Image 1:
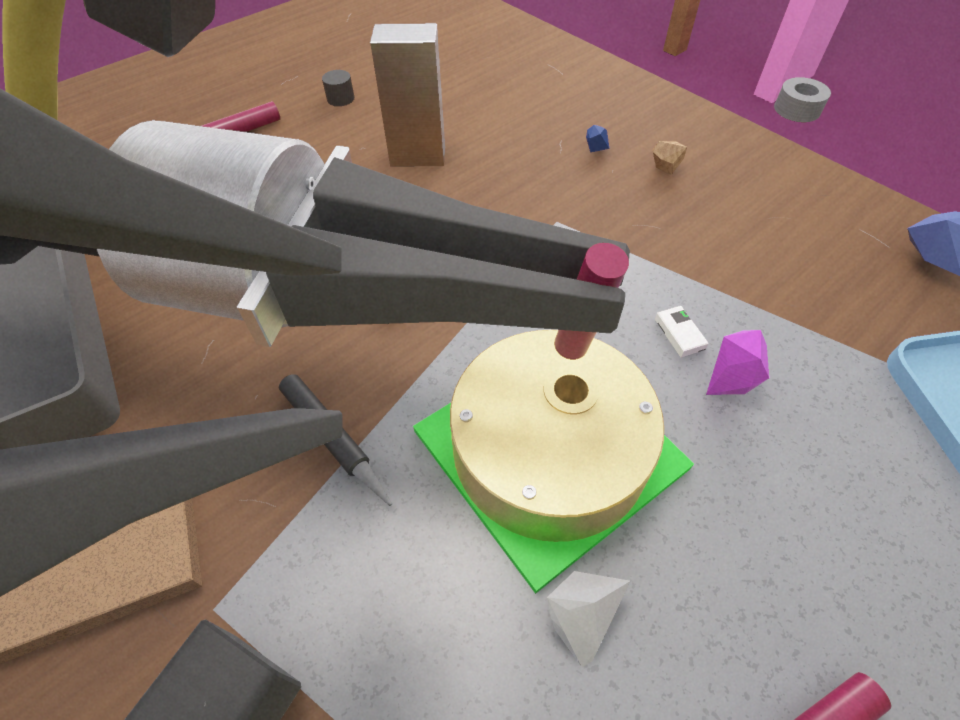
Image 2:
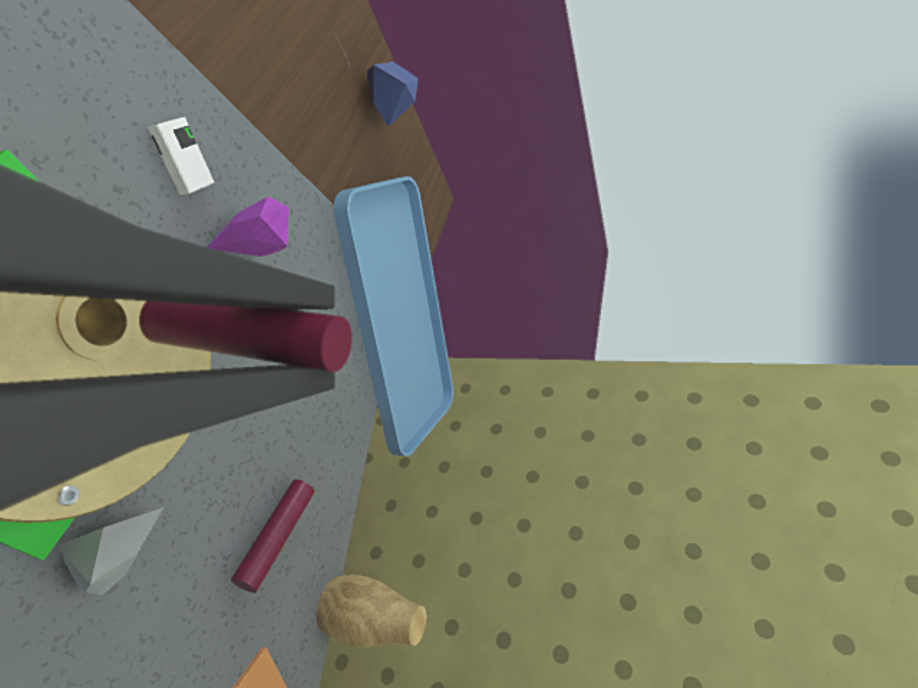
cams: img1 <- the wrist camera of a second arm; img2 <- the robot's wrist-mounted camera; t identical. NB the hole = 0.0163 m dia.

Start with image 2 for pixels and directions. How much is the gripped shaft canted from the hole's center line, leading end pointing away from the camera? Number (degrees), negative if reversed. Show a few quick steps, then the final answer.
Leading end at (161, 318)
50 mm back along its center line: (308, 339)
If it were straight, that would be at (296, 315)
The difference has a component of 13.2 px farther from the camera
At about 2.65 px/mm, that's 13.2 / 2.65 = 5.0 mm
Its rear end leans asin(5.0 / 50) = 6° that way, so its leading end points closer to the camera
=> -6
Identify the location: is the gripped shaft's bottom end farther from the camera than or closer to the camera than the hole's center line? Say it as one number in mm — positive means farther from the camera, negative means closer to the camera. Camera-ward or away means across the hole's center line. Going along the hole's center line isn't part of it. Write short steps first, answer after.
Image 2: leading end at (161, 318), hole at (102, 321)
Image 1: leading end at (571, 344), hole at (571, 389)
Let g be the gap along the axis, d the offset away from image 2's camera, and s the offset downward in image 2
s ≈ -0.4 mm
In image 2 it looks 14.2 mm out along the axis: 0.53 g + 0.85 d = 14.2
In image 1 it looks -3.9 mm across the axis (right is positive): 1.0 d + 0.1 s = -3.9
Solving: g = 33.0 mm, d = -3.9 mm
=> -3.9
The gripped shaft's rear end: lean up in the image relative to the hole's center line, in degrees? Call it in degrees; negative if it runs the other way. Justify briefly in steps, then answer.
Leading end at (161, 318)
50 mm back along its center line: (308, 339)
If it were straight, that would be at (296, 315)
The difference has a component of 25.0 px down in the image
At about 3.89 px/mm, that's 25.0 / 3.89 = 6.4 mm
Its rear end leans asin(6.4 / 50) = 7° that way, so its leading end points up in the image
=> -7
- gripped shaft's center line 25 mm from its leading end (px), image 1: (584, 313)
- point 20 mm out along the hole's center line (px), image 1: (576, 364)
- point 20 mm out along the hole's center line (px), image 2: (143, 320)
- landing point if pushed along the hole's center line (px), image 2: (89, 320)
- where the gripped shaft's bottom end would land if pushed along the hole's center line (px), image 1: (562, 387)
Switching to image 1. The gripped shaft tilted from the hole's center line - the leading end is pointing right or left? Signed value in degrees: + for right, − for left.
-6
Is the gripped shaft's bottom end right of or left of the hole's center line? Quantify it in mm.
3.9 mm left
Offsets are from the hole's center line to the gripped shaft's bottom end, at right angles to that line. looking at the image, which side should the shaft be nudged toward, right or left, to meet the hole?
right
